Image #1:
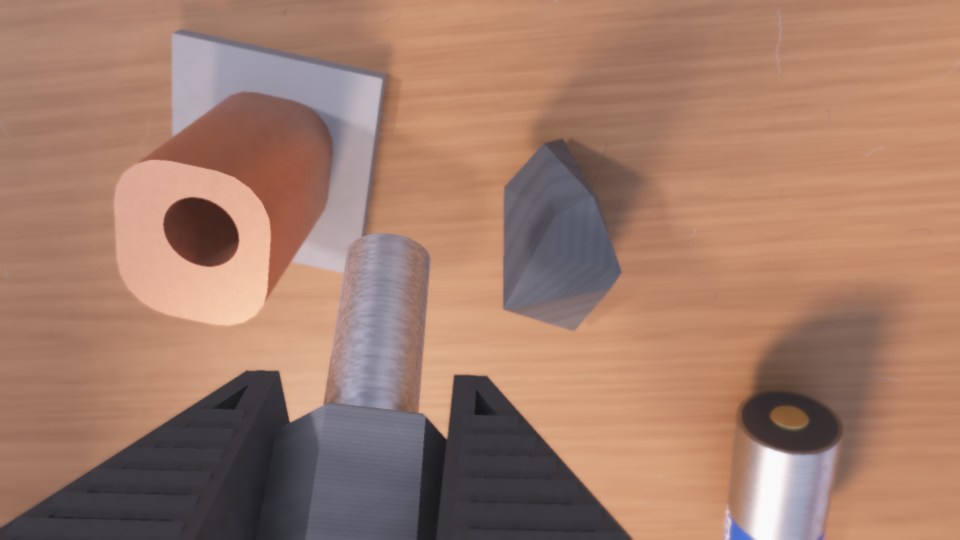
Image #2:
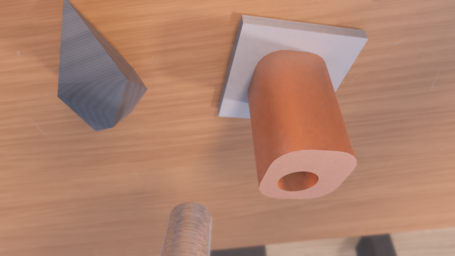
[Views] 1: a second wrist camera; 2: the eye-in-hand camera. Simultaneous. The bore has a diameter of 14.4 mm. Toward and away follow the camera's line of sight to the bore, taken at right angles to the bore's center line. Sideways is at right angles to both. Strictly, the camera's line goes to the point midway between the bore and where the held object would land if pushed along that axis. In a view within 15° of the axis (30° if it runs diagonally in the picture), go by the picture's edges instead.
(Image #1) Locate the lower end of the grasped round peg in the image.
(388, 258)
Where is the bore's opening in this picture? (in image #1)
(201, 232)
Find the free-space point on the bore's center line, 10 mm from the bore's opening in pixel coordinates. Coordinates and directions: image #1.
(177, 257)
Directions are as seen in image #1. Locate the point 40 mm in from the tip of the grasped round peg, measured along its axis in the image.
(361, 493)
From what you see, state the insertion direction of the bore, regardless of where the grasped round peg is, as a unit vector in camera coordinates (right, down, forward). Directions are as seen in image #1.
[0.08, -0.48, 0.88]
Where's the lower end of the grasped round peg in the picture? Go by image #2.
(190, 219)
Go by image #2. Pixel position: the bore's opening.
(297, 181)
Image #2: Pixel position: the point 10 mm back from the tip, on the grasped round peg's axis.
(187, 240)
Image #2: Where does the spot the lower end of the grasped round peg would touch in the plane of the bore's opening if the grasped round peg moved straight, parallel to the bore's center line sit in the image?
(190, 190)
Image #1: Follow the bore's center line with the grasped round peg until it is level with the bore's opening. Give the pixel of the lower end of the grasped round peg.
(399, 231)
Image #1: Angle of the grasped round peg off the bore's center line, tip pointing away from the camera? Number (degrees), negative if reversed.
-21
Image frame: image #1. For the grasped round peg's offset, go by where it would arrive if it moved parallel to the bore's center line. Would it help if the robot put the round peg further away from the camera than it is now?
Yes
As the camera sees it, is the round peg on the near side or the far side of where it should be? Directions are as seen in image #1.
the near side
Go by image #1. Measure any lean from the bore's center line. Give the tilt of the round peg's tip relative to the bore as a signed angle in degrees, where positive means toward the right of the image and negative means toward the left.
-18°
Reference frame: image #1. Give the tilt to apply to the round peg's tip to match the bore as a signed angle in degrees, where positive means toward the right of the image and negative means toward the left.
+18°
